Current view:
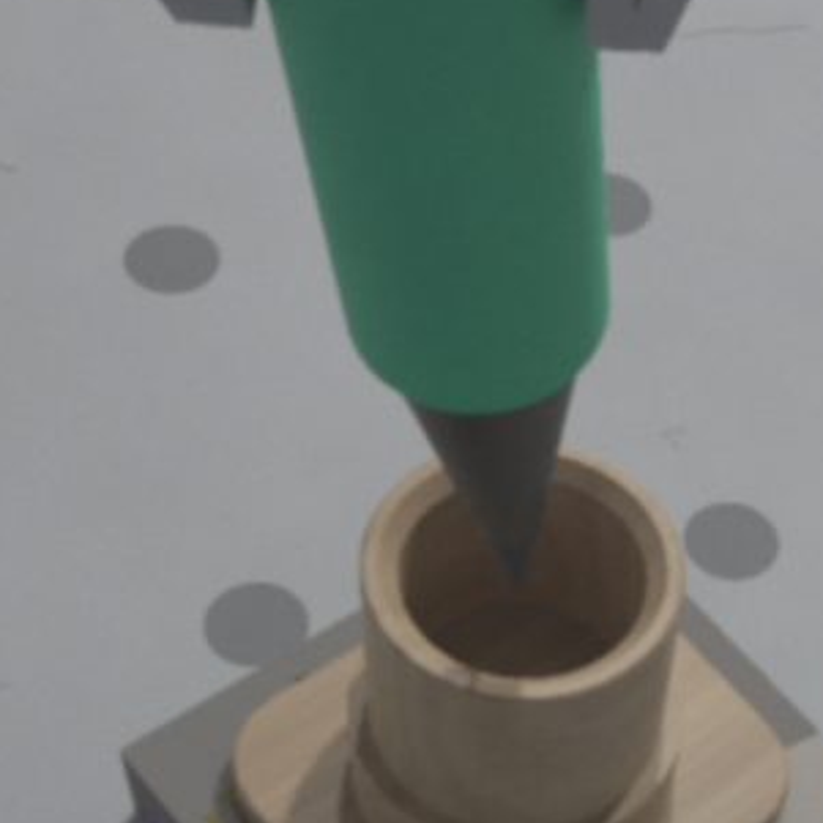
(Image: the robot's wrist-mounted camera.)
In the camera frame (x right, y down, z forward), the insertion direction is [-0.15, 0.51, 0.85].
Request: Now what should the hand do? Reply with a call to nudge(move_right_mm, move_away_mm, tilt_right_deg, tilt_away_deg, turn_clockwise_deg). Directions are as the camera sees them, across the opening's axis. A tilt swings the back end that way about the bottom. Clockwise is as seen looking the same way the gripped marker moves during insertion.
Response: nudge(0.6, 5.0, 5, 8, 0)

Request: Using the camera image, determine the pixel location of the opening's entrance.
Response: (524, 564)

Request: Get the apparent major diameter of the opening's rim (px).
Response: 252

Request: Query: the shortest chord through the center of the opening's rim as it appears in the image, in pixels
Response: 202

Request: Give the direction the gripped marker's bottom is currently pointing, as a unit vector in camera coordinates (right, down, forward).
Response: [-0.07, 0.40, 0.92]

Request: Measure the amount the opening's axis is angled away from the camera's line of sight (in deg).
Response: 36

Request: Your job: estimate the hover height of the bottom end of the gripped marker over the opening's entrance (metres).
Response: 0.0053

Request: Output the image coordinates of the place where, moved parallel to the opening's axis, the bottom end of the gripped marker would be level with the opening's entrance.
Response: (515, 609)

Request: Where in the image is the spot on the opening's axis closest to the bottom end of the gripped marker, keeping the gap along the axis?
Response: (526, 528)
